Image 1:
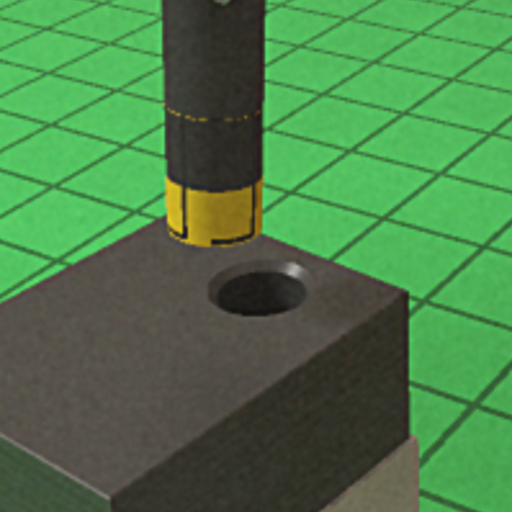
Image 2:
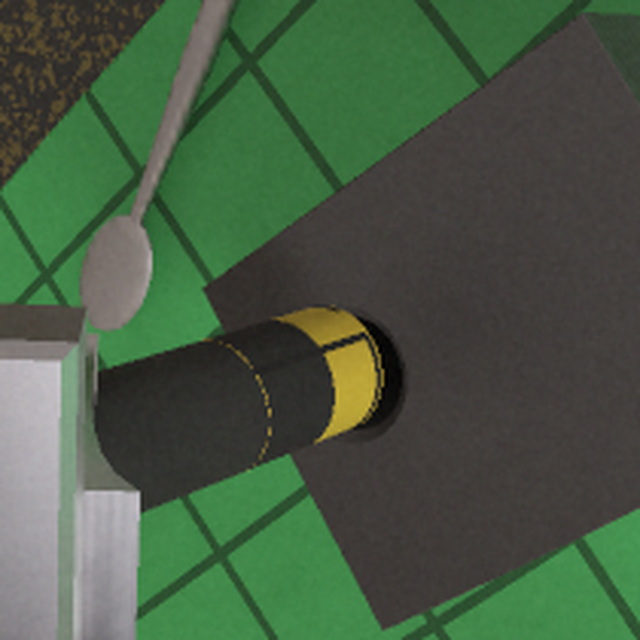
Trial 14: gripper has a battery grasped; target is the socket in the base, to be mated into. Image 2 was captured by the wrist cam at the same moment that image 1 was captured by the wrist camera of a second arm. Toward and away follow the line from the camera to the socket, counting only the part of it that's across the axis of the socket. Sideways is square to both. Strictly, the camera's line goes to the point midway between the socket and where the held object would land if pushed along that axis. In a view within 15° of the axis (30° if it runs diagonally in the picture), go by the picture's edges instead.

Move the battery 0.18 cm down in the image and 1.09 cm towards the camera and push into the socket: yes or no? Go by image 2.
No. That move goes the wrong way. Swing the battery's back end 6° towards the camera, pivoting on its tip. Move the battery 0.18 cm down in the image and 1.09 cm away from the camera. Then guide it straight in.
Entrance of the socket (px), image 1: (261,287)
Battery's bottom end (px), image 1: (214,227)
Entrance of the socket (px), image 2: (344,375)
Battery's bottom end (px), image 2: (332,367)
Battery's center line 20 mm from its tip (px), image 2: (241,399)
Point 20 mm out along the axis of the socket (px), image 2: (275,401)
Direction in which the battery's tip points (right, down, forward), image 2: [0.69, -0.15, 0.70]
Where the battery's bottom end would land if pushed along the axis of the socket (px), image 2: (396,343)
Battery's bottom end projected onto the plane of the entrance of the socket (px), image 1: (223,310)

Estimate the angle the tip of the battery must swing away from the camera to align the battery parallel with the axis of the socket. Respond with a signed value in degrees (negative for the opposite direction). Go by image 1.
+3

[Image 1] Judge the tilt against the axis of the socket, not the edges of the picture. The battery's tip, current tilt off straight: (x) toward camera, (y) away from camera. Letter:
x
